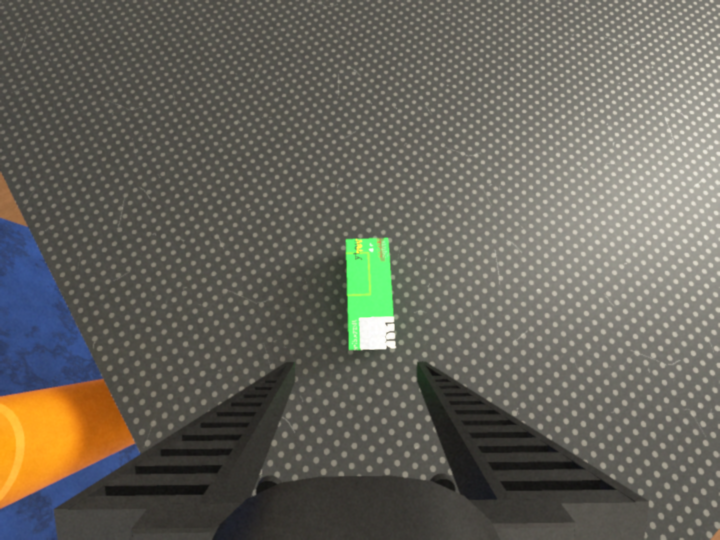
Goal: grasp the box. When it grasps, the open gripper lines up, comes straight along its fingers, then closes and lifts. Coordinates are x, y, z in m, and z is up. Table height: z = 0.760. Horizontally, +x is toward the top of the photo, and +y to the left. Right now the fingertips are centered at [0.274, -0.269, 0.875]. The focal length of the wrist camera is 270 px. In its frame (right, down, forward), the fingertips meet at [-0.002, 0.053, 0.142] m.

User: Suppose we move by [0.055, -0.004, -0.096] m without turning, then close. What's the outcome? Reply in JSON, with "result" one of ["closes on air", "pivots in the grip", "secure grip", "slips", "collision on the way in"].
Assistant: {"result": "secure grip"}

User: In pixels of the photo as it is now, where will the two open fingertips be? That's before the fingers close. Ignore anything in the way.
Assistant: [325, 294] and [395, 294]

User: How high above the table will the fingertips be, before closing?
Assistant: 0.019 m
